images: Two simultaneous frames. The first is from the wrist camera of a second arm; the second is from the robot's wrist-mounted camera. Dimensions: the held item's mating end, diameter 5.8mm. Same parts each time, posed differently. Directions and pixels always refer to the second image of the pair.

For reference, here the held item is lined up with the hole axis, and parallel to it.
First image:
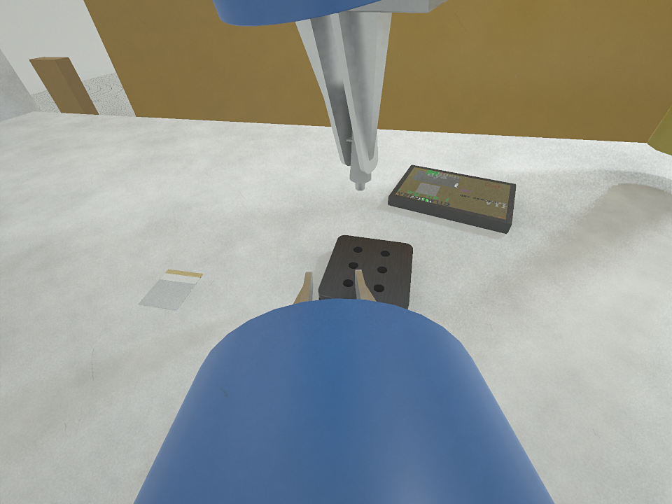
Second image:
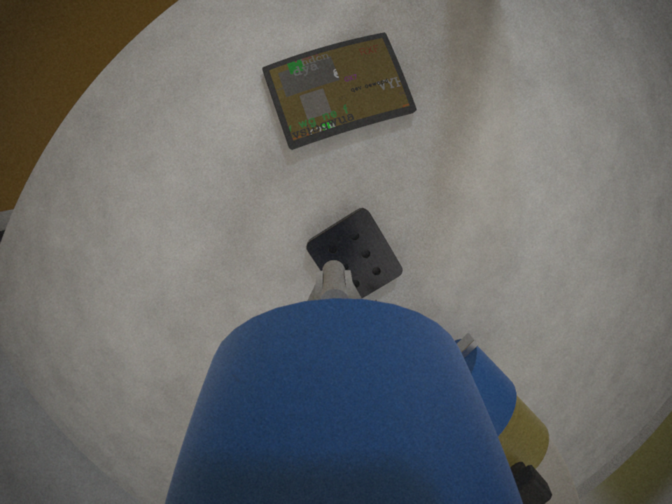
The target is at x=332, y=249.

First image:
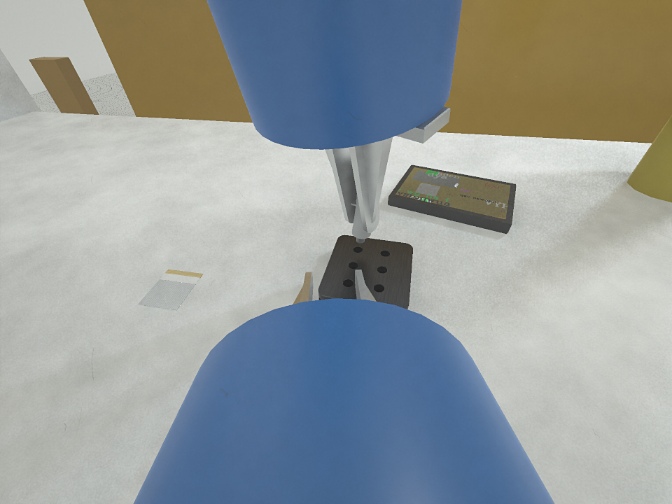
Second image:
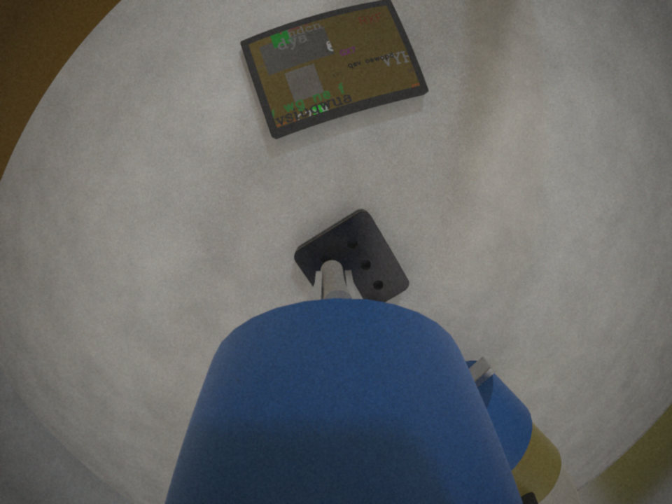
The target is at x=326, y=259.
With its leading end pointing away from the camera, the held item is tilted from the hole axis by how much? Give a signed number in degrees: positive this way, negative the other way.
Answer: 2
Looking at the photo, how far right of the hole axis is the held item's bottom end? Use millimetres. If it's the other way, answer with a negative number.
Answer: 3.1
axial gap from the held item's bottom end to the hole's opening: 10.5 mm

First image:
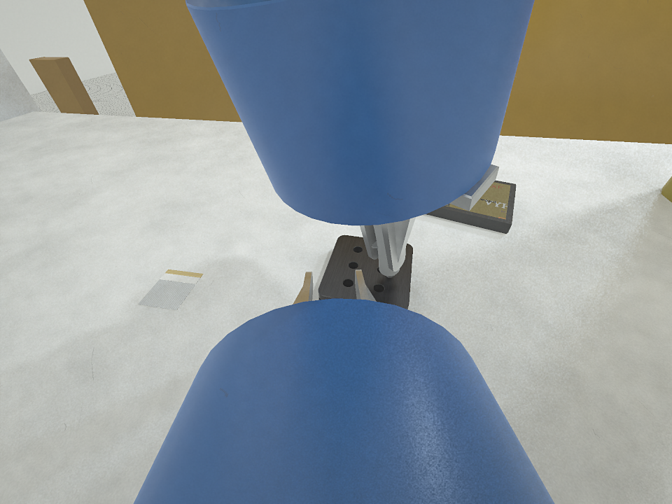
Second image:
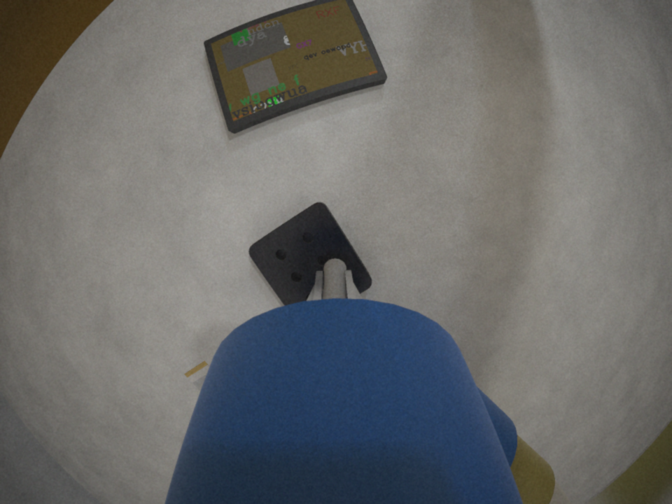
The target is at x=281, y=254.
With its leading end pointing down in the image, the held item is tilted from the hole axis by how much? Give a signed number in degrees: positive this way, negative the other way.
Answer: -13
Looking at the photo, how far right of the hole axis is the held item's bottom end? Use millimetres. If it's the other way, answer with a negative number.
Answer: 31.9
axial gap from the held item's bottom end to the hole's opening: 1.8 mm

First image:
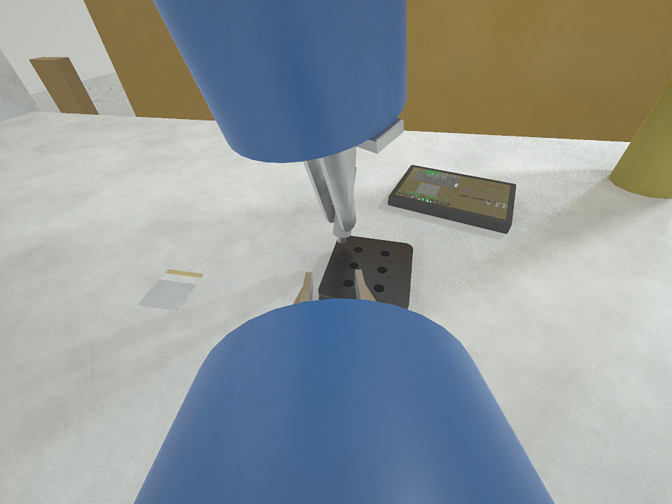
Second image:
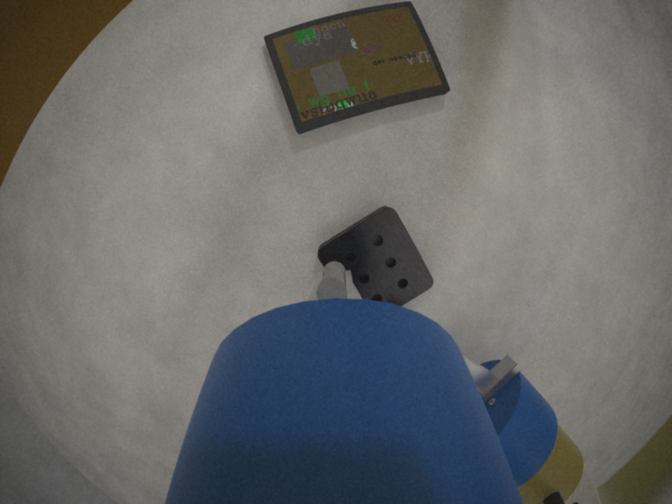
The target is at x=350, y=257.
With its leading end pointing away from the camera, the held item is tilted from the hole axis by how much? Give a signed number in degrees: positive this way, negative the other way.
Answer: 7
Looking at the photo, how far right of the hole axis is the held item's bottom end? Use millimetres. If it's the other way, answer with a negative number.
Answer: -10.6
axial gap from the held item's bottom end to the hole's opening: 5.7 mm

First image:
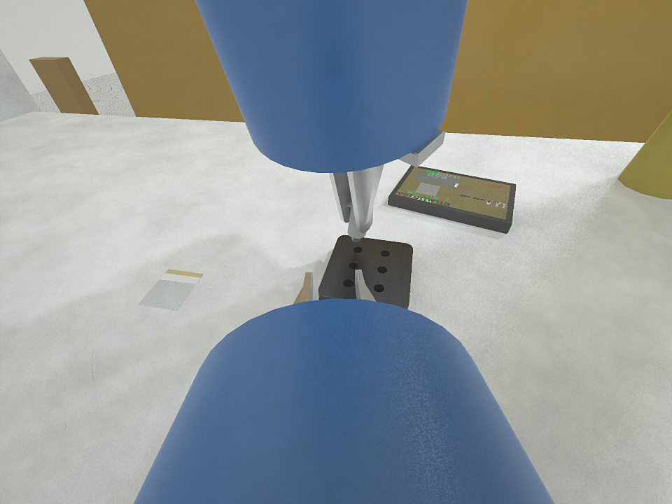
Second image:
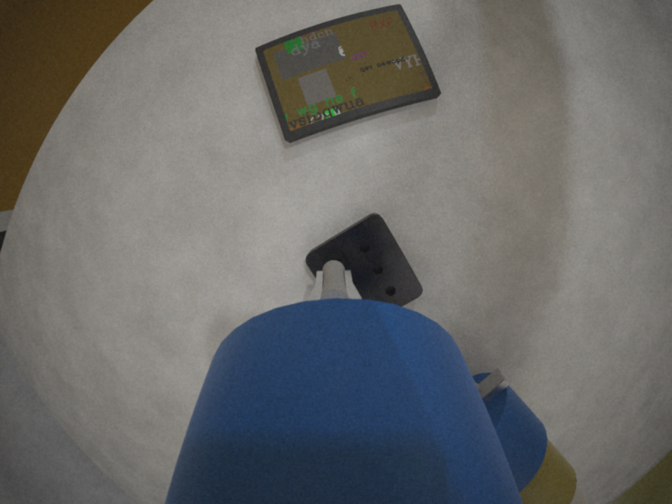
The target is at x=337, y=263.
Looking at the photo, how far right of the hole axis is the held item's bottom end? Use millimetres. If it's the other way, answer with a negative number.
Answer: -1.8
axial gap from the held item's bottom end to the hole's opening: 8.0 mm

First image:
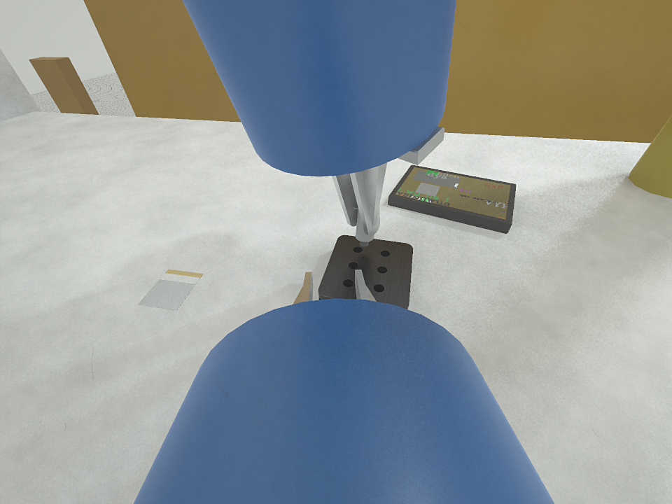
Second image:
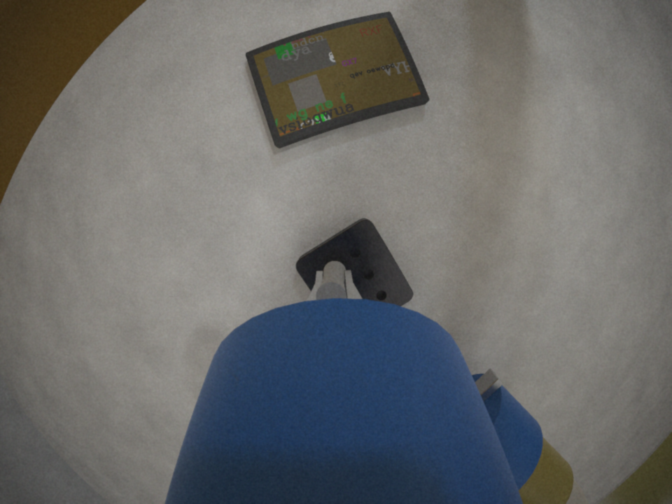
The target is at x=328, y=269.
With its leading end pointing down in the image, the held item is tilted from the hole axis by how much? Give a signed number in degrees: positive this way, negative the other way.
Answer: 2
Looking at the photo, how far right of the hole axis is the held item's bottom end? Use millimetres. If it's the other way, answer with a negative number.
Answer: 4.2
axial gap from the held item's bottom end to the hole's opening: 6.2 mm
